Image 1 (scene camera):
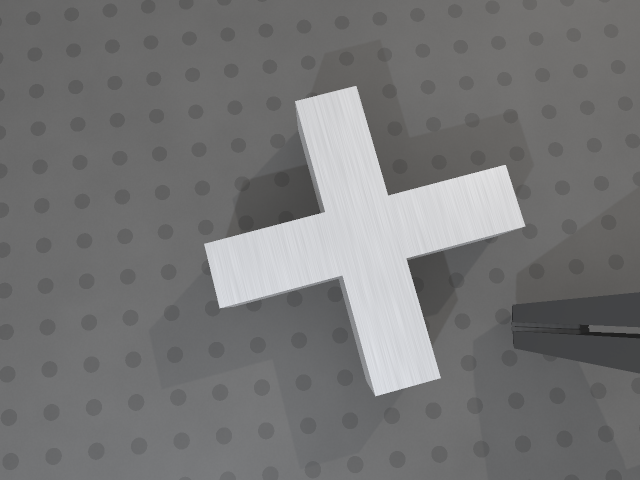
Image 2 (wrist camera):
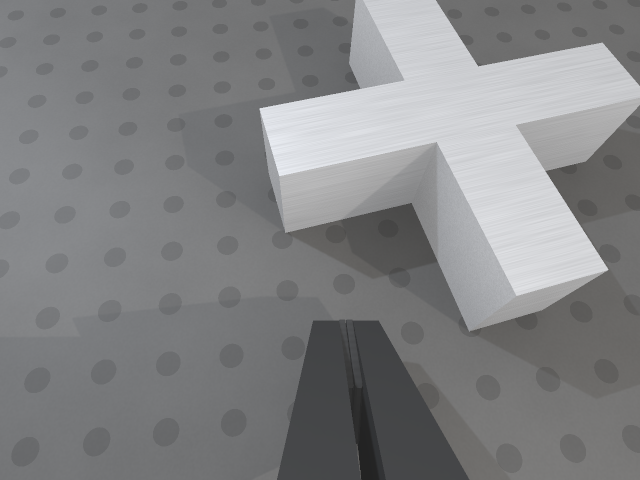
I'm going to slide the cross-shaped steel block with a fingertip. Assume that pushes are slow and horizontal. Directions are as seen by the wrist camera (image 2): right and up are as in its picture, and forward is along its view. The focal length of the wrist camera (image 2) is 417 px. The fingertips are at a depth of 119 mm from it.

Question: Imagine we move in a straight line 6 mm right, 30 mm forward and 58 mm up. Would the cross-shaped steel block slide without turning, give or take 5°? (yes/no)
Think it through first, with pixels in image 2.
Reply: The push goes from (344, 345) to (356, 161).
In image 2, it goes mostly up.
The center of mass is at (443, 138). Projected to the push's height, it's at (436, 154).
The push's line passes left of the center of mass.
Pushing up, left of the center of mass, turns it clockwise.
Answer: no
